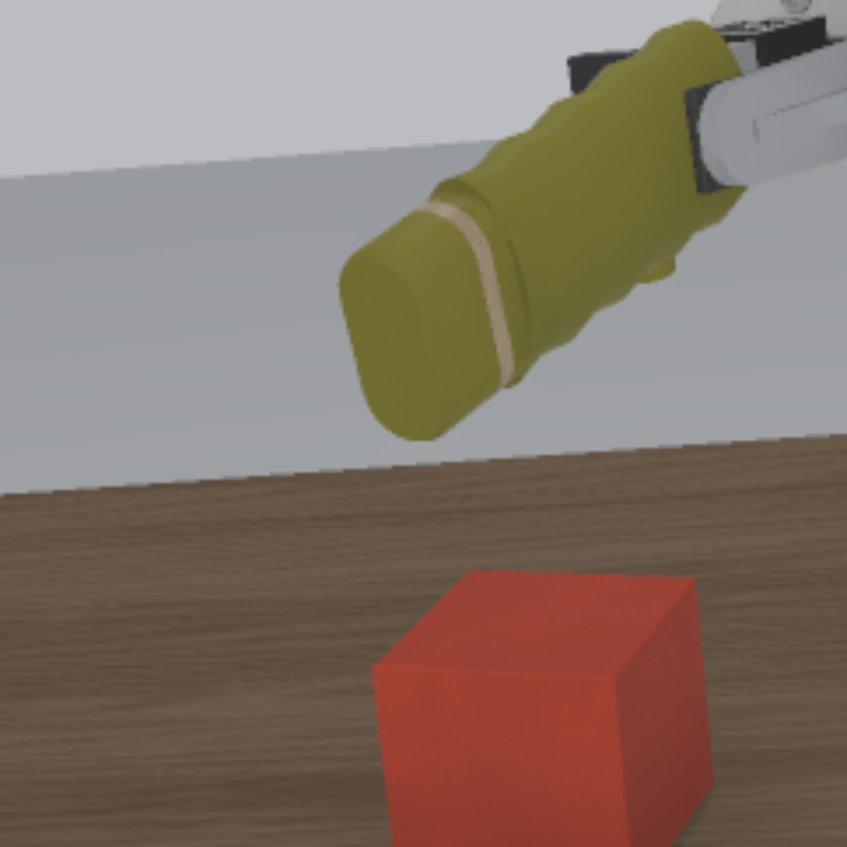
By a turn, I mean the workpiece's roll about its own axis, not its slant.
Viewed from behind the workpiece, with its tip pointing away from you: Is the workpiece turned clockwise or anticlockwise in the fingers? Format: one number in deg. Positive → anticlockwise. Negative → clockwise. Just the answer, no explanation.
7.1

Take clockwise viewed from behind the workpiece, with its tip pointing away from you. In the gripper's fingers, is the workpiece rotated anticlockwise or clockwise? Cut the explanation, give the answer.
anticlockwise

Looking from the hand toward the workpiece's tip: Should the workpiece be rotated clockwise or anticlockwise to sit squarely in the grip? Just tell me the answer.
clockwise

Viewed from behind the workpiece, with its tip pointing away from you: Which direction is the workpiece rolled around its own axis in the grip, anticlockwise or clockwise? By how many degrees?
anticlockwise, 7.1°
